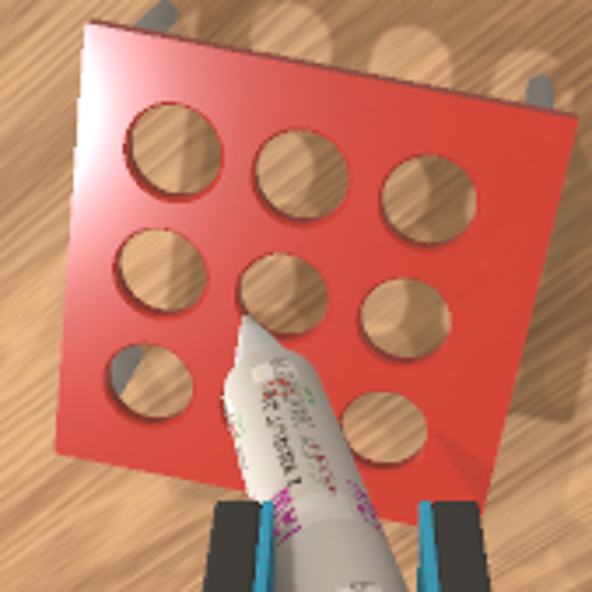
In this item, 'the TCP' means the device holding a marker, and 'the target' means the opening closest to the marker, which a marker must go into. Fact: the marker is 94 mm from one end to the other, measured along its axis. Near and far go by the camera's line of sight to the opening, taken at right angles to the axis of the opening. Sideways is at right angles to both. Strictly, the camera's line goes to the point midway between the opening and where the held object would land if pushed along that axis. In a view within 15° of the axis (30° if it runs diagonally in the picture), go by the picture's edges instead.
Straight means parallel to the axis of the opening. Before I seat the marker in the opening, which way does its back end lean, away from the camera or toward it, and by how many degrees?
Toward the camera, by 8.9 degrees.
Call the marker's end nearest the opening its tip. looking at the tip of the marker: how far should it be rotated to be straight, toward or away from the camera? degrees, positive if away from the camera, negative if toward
-8.9°
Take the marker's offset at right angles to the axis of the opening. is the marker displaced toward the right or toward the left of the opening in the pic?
toward the right
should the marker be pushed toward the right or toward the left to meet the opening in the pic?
toward the left
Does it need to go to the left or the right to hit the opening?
left
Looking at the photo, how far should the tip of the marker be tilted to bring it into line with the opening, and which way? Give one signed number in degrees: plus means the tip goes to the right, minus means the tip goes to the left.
14.1°
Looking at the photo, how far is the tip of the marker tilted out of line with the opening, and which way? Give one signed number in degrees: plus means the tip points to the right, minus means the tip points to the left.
-14.1°
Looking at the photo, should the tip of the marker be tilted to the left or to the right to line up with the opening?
To the right.
